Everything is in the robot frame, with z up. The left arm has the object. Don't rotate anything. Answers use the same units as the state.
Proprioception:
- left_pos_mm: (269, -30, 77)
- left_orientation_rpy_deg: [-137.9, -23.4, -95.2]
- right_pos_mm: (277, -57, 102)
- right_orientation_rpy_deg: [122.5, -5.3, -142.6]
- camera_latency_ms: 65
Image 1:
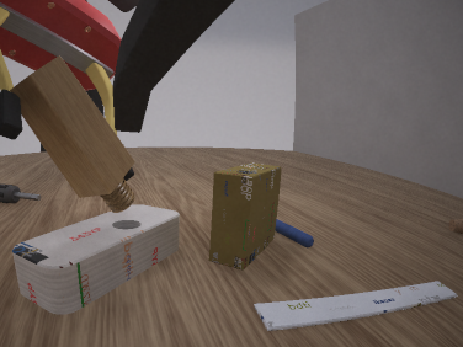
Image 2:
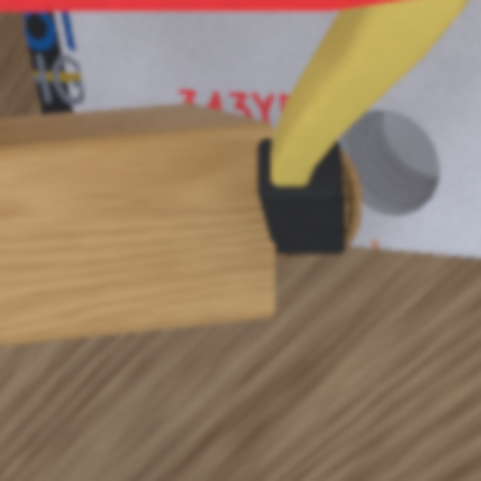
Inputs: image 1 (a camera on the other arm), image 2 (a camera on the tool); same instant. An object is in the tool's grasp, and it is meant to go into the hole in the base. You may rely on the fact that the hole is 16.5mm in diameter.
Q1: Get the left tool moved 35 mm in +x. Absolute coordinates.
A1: (304, -30, 77)
